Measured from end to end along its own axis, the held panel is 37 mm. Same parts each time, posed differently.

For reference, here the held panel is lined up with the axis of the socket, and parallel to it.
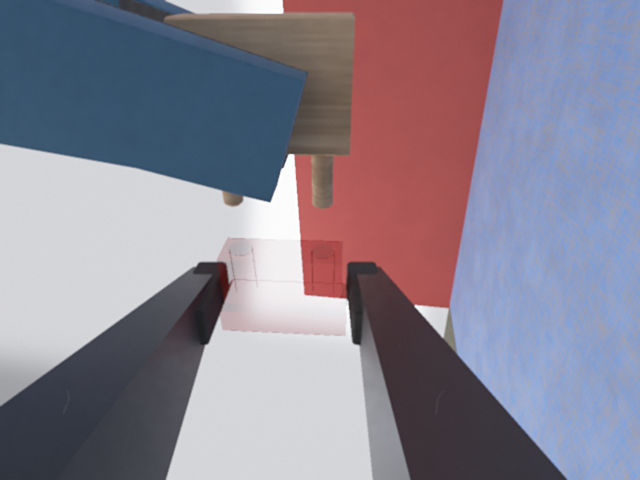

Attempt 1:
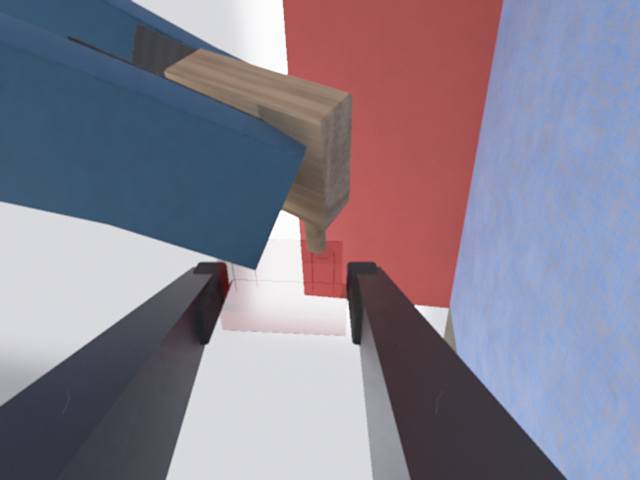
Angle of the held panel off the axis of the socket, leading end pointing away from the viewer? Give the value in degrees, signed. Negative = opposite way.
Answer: 17
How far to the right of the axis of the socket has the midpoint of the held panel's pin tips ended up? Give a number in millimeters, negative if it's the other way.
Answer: 0.1
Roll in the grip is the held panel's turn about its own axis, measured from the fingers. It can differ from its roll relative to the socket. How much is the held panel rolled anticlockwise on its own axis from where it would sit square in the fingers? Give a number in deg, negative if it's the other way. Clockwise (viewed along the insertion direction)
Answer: -29
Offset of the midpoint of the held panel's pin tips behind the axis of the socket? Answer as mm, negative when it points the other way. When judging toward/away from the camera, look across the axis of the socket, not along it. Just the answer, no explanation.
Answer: 0.1
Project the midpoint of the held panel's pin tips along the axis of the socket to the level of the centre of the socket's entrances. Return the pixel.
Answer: (281, 249)
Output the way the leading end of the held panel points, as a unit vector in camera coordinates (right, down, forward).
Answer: [0.04, 0.62, 0.78]

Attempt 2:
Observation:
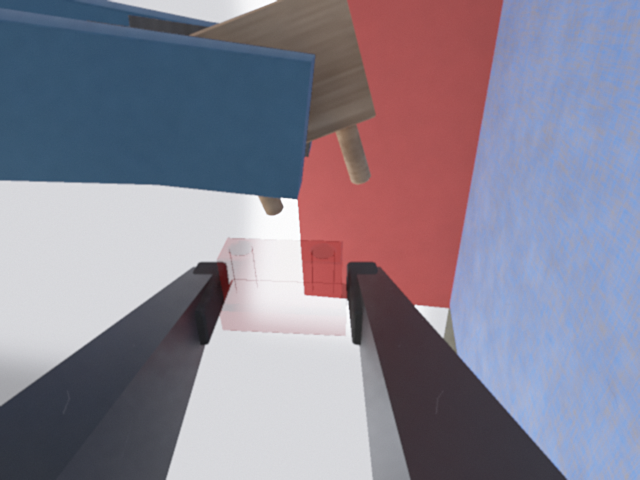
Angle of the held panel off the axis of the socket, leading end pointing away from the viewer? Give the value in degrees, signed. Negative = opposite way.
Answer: -3
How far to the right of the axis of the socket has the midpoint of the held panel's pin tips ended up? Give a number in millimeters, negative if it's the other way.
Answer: 9.2
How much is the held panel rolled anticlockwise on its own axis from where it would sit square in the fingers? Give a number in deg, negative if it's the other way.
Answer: 13
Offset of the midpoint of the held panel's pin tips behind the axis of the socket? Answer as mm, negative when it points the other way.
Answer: -1.2
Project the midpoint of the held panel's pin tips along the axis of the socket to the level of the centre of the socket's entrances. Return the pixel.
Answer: (319, 250)
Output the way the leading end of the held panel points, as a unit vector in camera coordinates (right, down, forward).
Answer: [0.32, 0.80, 0.50]

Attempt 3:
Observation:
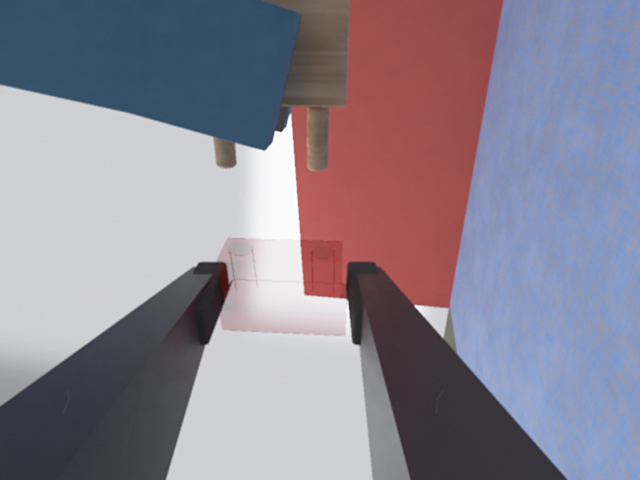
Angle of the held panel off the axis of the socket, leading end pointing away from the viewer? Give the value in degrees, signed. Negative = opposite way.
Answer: -8
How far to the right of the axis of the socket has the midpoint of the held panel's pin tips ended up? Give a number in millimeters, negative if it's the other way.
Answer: -0.7
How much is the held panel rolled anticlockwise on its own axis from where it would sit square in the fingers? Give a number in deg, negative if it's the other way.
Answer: 0
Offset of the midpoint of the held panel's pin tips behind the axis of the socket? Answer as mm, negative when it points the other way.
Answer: 2.4
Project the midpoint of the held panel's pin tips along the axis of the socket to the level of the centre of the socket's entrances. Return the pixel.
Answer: (278, 244)
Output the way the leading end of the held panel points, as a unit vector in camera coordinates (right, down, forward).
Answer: [-0.01, 0.90, 0.43]

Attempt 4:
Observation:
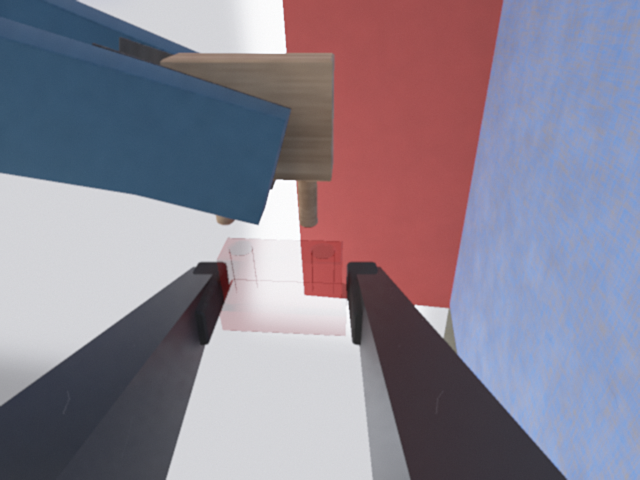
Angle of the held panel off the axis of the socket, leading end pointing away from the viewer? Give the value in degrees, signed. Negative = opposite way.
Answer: 0
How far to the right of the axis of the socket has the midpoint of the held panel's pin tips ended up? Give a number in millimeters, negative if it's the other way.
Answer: -2.9
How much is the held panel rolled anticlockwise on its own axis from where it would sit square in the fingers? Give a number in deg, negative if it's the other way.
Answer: 0
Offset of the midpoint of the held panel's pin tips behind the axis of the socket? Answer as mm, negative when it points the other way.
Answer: 3.9
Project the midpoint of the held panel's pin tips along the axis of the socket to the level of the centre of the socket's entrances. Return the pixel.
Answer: (269, 241)
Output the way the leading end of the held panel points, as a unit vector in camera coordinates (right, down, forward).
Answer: [0.01, 0.83, 0.55]

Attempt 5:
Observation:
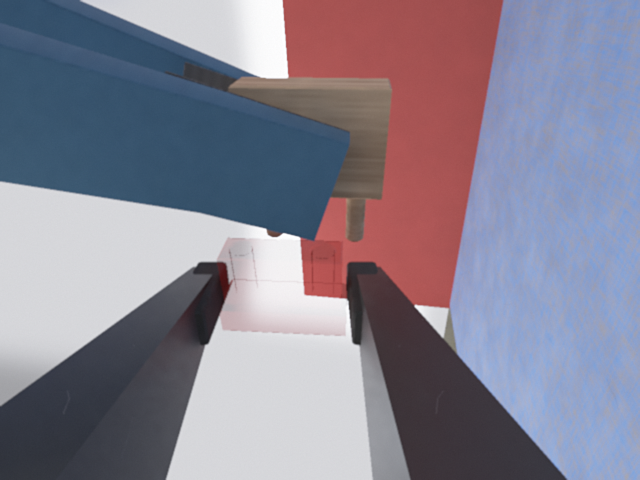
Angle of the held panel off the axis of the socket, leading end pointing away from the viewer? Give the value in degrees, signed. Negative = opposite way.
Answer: 0
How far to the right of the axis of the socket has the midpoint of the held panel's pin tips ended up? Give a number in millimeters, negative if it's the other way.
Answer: 8.4
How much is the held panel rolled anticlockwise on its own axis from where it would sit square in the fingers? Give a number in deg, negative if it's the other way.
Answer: -2
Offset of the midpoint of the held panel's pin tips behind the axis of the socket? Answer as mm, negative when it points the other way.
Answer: 4.4
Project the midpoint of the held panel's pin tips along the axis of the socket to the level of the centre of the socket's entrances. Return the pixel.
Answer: (314, 237)
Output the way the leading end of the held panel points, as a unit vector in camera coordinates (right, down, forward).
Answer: [0.01, 0.83, 0.55]

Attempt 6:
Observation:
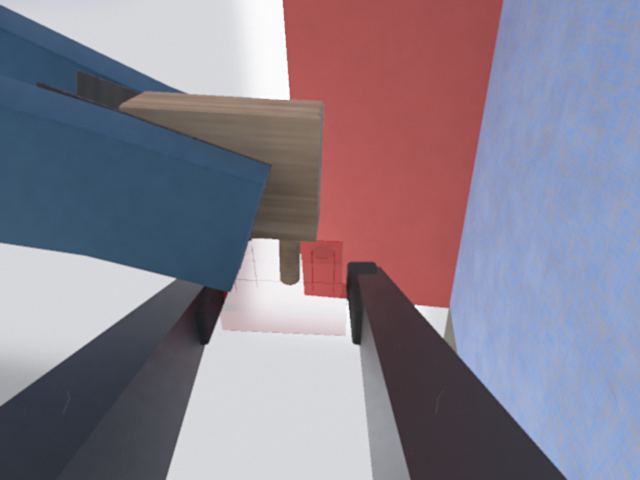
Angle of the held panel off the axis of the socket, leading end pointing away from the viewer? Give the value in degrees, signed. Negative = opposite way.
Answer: 1
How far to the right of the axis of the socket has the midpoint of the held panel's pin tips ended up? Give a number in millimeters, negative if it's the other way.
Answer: -9.3
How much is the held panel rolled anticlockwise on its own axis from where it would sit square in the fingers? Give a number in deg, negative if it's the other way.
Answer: 0
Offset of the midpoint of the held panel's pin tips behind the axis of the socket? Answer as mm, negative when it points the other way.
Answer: -10.0
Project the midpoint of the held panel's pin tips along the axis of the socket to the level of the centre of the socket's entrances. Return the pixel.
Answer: (244, 279)
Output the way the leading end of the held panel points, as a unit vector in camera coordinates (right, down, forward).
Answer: [-0.04, 0.83, 0.56]

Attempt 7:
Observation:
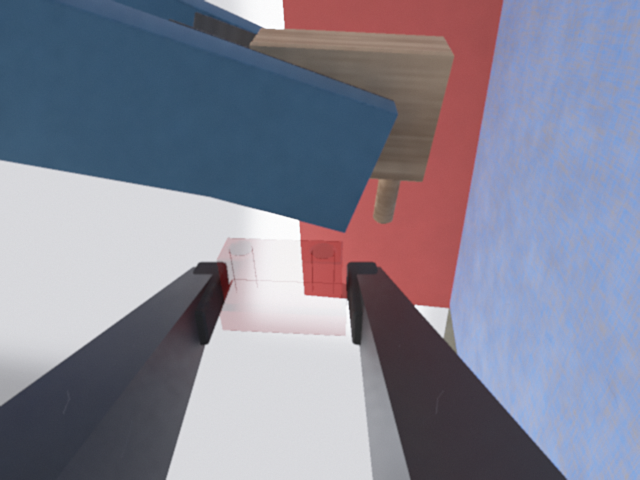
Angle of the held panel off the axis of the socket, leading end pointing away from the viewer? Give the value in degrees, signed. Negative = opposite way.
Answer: 9
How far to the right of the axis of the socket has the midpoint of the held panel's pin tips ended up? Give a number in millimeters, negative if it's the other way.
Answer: 13.6
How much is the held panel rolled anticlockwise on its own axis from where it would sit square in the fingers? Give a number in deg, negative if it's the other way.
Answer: 0
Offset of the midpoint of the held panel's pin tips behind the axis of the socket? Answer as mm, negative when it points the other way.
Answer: -1.3
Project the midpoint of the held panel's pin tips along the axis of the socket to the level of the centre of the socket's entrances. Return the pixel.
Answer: (337, 250)
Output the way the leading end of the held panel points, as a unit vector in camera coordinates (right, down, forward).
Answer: [-0.03, 0.73, 0.68]
